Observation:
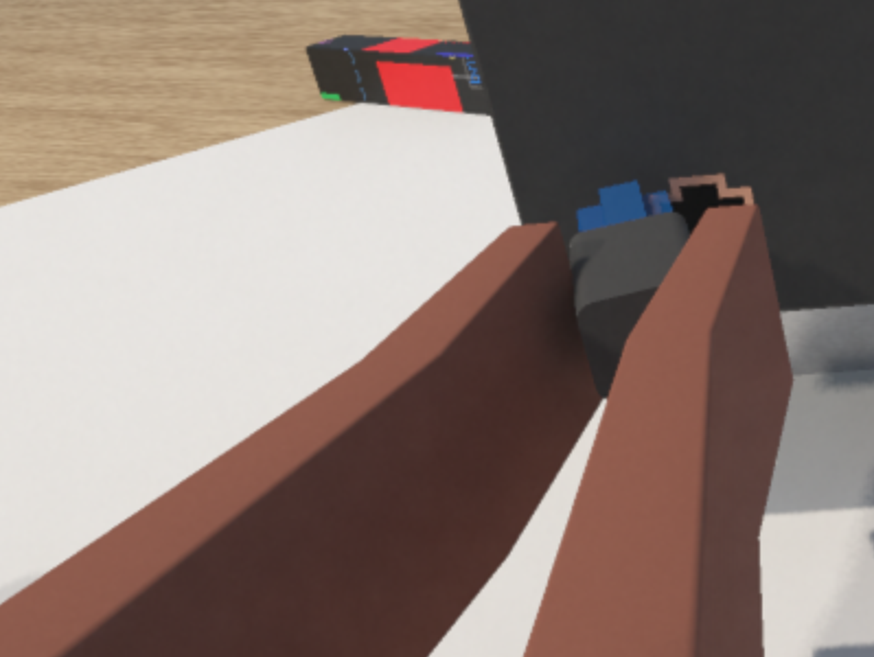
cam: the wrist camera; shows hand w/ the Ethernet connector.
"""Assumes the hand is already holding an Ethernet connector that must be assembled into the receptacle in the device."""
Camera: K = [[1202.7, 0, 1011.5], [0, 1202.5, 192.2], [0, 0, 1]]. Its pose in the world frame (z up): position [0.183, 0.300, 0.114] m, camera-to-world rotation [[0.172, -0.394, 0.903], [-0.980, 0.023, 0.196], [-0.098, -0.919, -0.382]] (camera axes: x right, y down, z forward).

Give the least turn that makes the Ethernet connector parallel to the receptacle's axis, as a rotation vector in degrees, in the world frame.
[0, 0, -22]
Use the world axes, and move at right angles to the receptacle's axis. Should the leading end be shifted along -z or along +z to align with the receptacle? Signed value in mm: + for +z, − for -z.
-2.7
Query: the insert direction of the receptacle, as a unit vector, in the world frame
[0.99, 0.16, 0.00]
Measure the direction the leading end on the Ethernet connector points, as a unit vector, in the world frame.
[0.86, 0.51, 0.00]
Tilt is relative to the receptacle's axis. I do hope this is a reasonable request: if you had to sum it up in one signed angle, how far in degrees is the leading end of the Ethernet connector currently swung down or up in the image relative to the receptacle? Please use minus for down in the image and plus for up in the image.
-1.8°
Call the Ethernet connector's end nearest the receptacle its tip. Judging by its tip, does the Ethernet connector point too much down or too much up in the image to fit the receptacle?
down
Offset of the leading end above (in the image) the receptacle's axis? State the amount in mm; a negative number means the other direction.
+1.8
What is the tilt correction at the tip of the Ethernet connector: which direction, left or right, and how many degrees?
Right, 21.5°
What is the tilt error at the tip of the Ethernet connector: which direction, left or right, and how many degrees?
Left, 21.5°
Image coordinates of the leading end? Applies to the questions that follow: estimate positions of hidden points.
(627, 221)
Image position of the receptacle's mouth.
(706, 221)
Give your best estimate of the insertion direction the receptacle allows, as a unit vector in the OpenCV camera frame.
[0.01, -0.39, 0.92]
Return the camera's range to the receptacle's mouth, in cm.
17.1 cm
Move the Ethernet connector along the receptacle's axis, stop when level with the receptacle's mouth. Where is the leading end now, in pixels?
(636, 209)
